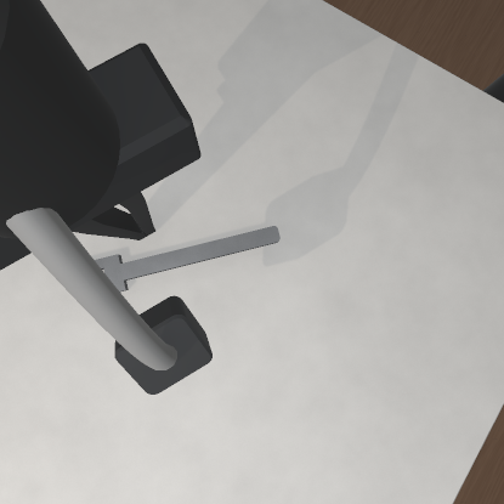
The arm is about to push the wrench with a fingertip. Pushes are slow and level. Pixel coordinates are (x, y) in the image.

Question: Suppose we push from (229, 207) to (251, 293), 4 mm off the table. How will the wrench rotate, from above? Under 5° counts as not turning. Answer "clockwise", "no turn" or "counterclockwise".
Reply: clockwise
